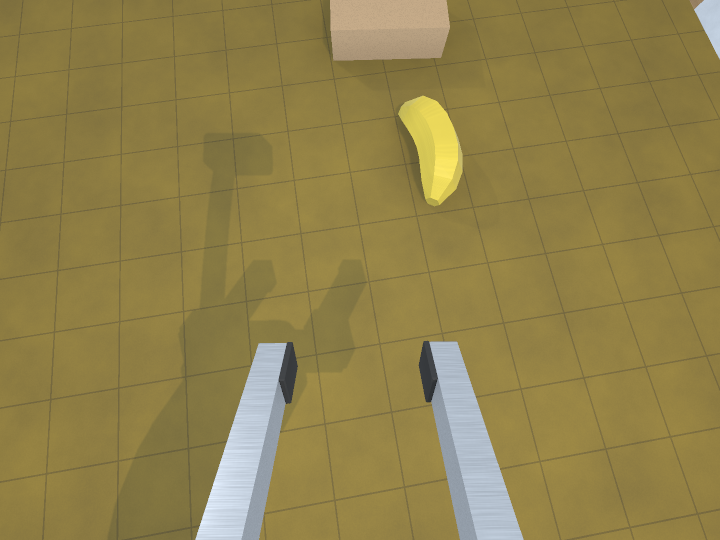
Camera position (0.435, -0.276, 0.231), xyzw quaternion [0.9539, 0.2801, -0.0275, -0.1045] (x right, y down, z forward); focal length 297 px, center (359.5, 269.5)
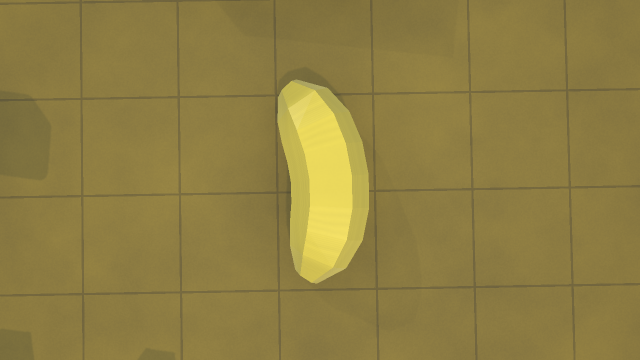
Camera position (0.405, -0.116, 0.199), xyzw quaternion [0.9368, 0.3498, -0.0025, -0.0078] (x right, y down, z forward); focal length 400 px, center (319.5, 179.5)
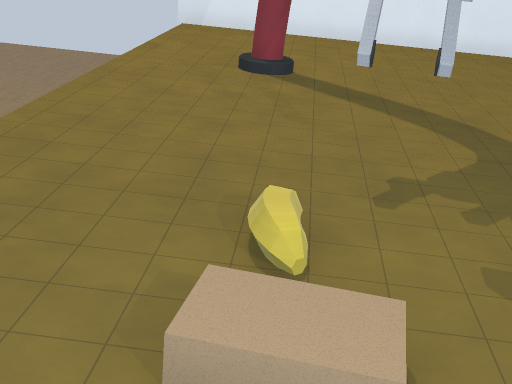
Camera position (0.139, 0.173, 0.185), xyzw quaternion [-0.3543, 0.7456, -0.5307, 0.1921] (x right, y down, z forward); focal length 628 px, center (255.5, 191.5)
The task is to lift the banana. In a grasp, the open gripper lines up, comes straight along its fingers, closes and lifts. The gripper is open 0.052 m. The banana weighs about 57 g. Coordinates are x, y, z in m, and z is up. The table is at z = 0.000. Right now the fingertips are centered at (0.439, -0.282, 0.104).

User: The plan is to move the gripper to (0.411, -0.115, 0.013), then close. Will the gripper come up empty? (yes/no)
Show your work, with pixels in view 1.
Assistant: Open fingertips: (407, 152) and (470, 152)
Their height above the table: 0.013 m
Way in: clear.
The fingers overlap it by 0.030 m from their tips.
Width at the pads: 0.036 m
Once gripped, the pads press on it about 5° from head-on.
Weight: about 57 g
Center of mass: (433, 144)
The pads can hold that.
Answer: no

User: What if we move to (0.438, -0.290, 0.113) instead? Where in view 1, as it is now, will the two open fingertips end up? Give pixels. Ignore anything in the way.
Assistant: (276, 373) and (413, 371)

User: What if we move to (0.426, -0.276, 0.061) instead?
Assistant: (298, 326) and (390, 325)

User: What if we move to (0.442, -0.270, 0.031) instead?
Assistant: (332, 333) and (410, 333)

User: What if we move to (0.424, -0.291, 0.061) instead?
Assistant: (279, 347) and (373, 347)

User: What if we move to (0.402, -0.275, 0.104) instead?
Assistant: (235, 291) and (355, 290)

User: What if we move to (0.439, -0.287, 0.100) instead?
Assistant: (289, 364) and (413, 363)

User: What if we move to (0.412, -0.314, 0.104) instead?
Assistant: (195, 384) and (324, 383)

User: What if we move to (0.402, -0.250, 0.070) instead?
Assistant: (287, 264) and (380, 263)
